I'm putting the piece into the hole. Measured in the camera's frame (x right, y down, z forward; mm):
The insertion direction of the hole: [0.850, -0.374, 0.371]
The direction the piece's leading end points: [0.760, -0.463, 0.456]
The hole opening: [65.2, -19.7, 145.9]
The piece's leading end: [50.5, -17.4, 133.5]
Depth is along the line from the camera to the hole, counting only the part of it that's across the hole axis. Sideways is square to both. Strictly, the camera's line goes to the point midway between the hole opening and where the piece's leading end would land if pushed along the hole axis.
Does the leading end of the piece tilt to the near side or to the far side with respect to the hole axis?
Far side
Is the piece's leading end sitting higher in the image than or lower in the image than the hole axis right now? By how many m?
0.003 m higher
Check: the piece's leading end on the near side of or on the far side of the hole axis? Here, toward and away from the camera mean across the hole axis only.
Near side
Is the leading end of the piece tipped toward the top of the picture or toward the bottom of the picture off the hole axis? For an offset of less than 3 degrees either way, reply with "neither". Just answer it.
Up
